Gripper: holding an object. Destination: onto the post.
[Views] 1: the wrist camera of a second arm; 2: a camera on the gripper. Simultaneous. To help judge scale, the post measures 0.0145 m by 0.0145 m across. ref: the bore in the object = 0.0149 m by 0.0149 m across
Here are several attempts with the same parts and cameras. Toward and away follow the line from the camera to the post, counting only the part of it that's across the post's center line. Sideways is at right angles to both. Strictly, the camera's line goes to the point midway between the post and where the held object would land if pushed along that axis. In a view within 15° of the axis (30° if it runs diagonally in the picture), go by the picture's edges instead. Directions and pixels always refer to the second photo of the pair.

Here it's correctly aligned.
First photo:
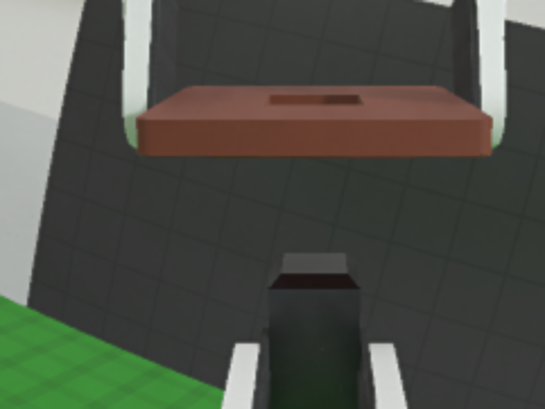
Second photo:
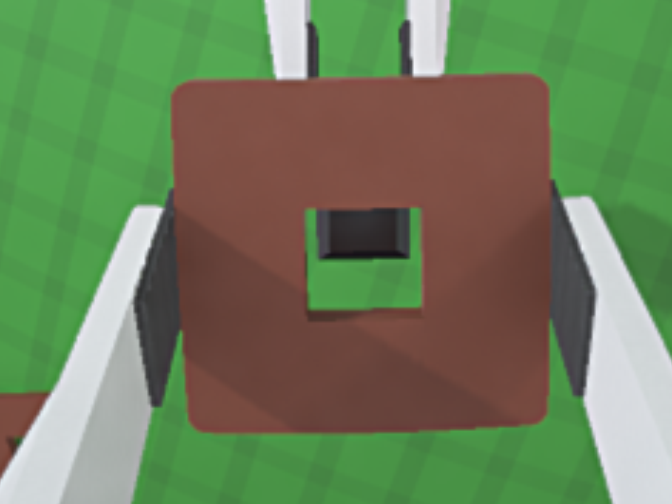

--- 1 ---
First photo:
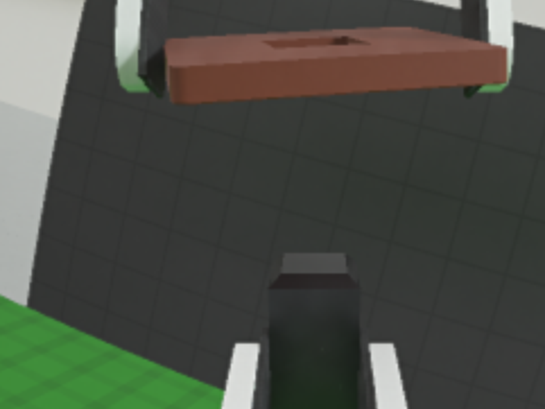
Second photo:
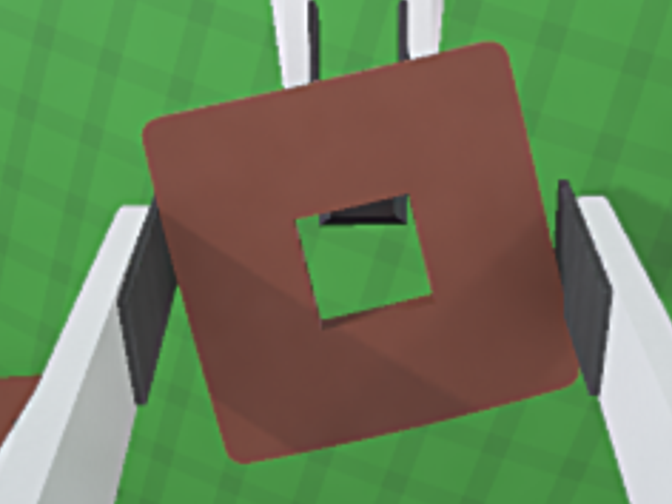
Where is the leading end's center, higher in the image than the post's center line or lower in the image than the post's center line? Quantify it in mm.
lower, 3.4 mm
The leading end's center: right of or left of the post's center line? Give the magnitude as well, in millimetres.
0.0 mm
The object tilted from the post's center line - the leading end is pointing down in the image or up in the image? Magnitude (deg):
down, 3 degrees

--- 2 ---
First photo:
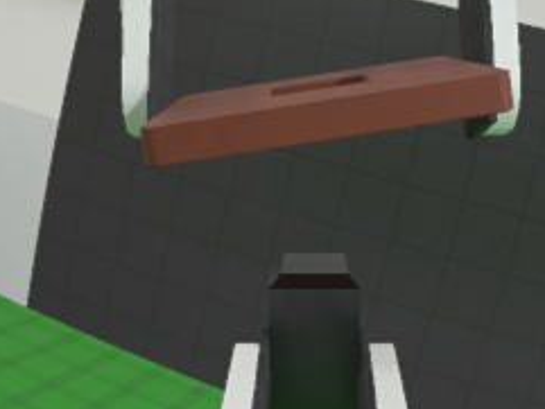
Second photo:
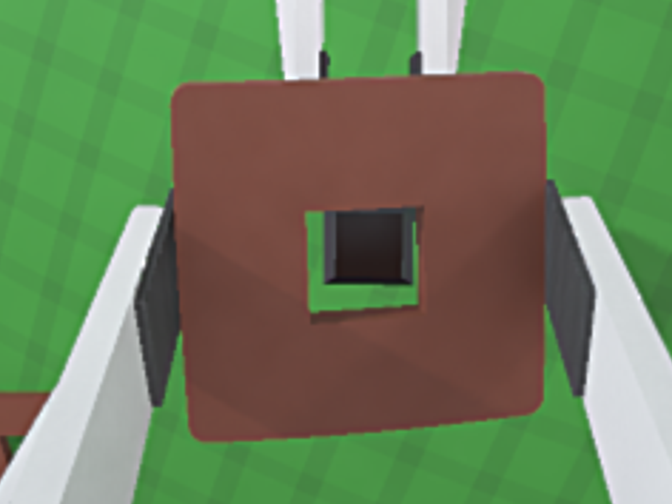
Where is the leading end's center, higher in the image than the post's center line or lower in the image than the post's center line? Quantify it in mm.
higher, 4.9 mm
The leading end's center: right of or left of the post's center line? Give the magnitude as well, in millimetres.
left, 1.3 mm
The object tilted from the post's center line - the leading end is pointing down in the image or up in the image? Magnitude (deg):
up, 1 degree

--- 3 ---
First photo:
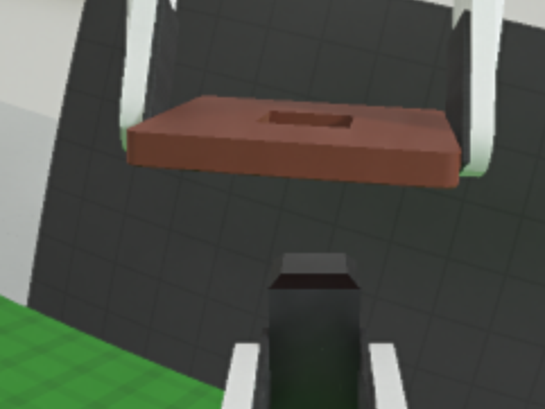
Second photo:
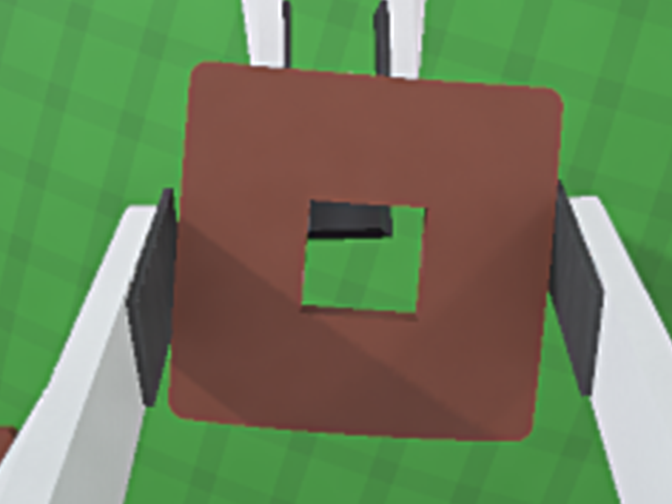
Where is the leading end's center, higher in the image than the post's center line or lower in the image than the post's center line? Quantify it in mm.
lower, 5.6 mm
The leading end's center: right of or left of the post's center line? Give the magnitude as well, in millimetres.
right, 1.6 mm
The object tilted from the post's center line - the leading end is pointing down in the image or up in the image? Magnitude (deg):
0 degrees

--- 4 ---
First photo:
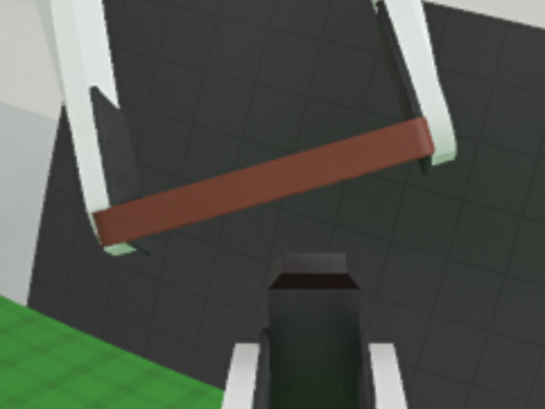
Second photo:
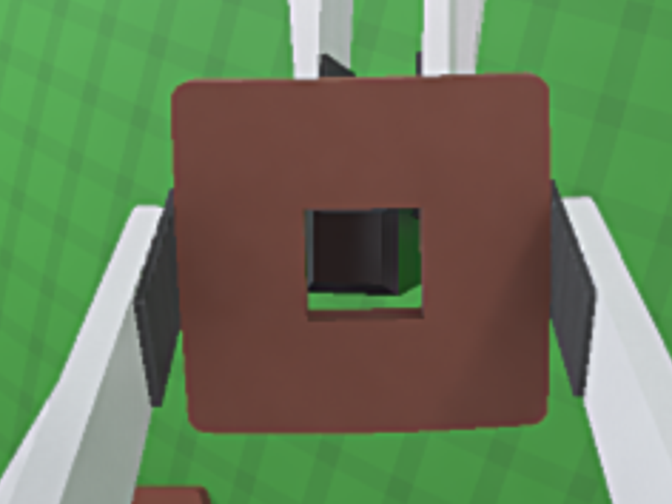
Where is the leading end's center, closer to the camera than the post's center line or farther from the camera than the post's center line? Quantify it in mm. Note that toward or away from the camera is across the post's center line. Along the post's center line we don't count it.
closer, 5.7 mm
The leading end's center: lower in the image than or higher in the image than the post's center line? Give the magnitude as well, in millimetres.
lower, 1.7 mm
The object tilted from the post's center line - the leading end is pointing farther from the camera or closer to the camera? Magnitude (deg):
farther, 13 degrees
